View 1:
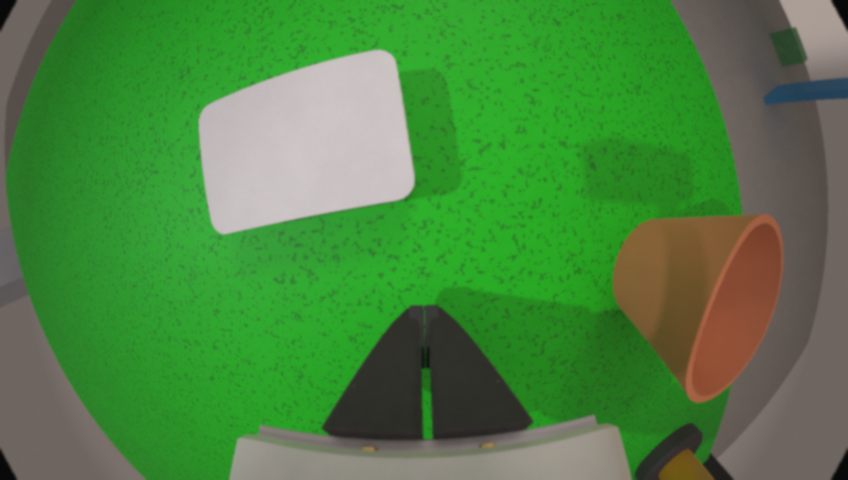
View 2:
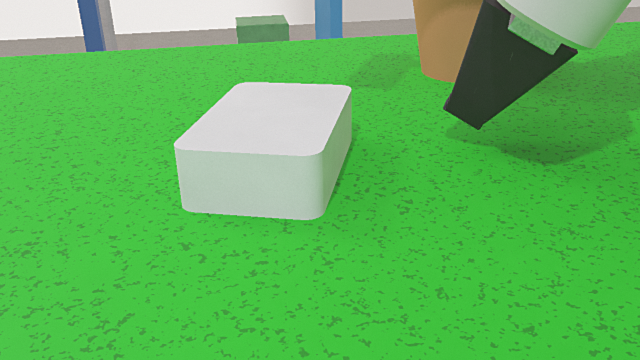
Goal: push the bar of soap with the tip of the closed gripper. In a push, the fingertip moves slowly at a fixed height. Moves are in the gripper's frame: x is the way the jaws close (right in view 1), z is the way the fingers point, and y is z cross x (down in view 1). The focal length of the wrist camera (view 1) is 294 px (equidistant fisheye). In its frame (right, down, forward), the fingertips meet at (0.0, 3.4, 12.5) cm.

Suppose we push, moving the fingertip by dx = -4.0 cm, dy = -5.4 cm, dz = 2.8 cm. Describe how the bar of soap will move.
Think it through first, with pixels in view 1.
The push goes from (424, 318) to (323, 179).
In view 1, it goes mostly up.
The center of mass is at (301, 146).
The push's line passes through the center of mass.
Pushing up, through the center of mass, slides it with almost no turn.
Answer: It slides along with almost no turn.
